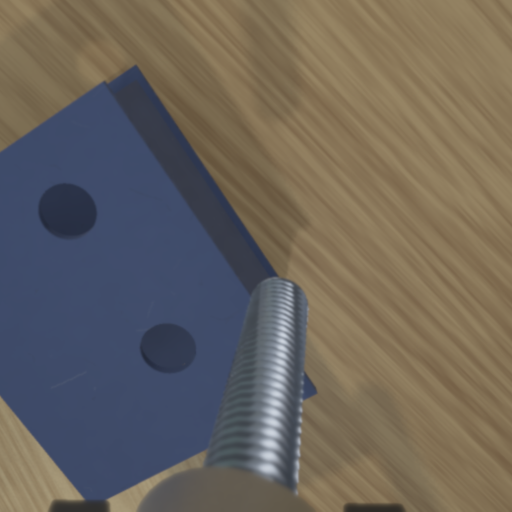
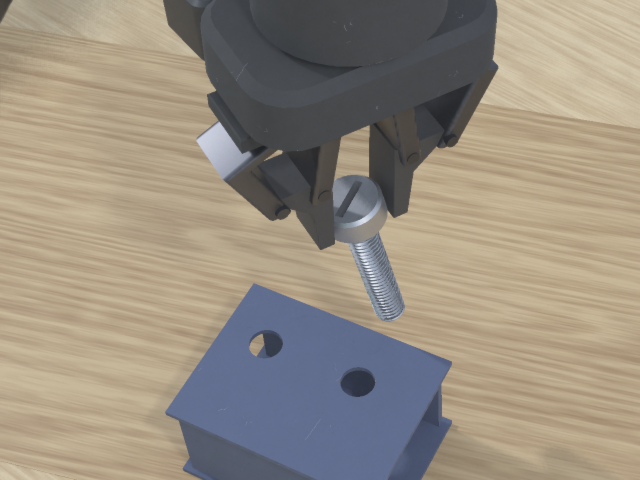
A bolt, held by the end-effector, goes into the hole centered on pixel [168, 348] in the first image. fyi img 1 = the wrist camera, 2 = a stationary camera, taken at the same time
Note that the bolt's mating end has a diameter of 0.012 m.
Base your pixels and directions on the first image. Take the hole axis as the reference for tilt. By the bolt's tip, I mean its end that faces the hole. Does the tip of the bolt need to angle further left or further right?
Further left
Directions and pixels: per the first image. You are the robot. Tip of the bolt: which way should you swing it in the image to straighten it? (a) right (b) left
b
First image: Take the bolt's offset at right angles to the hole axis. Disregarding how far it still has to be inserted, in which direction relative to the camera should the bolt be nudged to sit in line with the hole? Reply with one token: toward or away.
away
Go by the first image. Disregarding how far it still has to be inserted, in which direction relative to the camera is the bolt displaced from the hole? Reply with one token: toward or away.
toward
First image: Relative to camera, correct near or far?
Far
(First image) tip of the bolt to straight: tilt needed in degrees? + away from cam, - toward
-2°
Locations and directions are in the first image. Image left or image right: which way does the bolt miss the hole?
Image right
